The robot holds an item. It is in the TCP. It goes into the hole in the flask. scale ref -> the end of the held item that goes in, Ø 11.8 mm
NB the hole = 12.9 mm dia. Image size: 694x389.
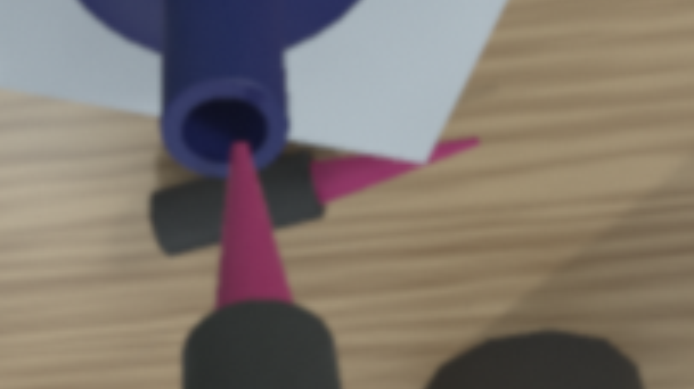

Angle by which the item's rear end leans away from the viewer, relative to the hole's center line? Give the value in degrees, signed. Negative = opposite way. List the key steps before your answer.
If it were straight, the item would be seen about 42° from end-on
It's seen about 35° from end-on
Its rear end leans 42 - 35 = 7° toward the viewer, so its leading end points away from the viewer
So: -7
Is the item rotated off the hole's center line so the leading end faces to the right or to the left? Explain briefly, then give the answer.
Leading end at (239, 149)
30 mm back along its center line: (251, 284)
If it were straight, that would be at (244, 305)
The difference has a component of 7.6 px to the right
At about 7.77 px/mm, that's 7.6 / 7.77 = 1.0 mm
Its rear end leans asin(1.0 / 30) = 2° that way, so its leading end points to the left
So: Left
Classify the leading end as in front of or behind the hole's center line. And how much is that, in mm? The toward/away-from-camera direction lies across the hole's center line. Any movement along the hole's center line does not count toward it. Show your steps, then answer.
Leading end at (239, 149), hole at (224, 130)
Gap along the axis ≈ 3.1 mm
Pushed straight in, it lands at (239, 134)
Its miss has a component of 4.5 px away from the viewer
Scale that way ≈ 5.2 px/mm
Offset = 4.5 / 5.2 = 0.9 mm
So: Behind, 0.9 mm
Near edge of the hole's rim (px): (223, 96)
